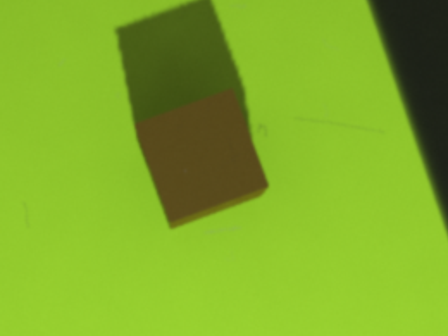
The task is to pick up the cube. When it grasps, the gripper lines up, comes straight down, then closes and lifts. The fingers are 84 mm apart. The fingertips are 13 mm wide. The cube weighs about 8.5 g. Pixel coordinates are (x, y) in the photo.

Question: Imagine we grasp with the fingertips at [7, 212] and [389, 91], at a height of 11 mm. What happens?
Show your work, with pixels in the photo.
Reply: Way in: clear.
The fingers overlap it by 11 mm from their tips.
Width at the pads: 21 mm
Once gripped, the pads press on it head-on.
Weight: about 8.5 g
Center of mass: [200, 161], 2 mm horizontally from the middle of where it's gripped
The pads can hold that.
Answer: It's held firmly, and lifts cleanly.
